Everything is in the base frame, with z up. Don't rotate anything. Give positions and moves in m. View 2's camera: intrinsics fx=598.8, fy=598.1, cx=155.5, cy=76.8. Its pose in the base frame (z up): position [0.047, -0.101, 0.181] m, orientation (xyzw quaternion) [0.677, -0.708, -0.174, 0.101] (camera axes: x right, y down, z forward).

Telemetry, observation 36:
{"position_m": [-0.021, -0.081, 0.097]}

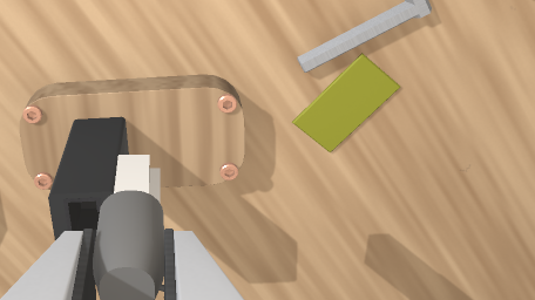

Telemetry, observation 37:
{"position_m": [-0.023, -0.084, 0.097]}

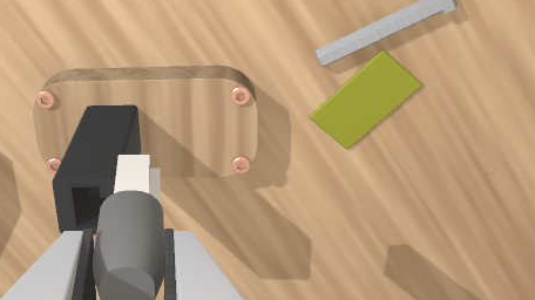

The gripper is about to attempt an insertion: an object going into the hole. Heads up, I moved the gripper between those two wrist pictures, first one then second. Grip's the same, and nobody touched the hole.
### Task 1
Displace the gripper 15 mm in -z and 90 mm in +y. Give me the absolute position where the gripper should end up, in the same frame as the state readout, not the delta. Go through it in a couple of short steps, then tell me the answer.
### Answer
Now at [-0.023, -0.084, 0.097]
Move by [0.000, 0.090, -0.015]
x: -0.023 + 0.000 = -0.023
y: -0.084 + 0.090 = 0.006
z: 0.097 - 0.015 = 0.082
So: [-0.023, 0.006, 0.082]
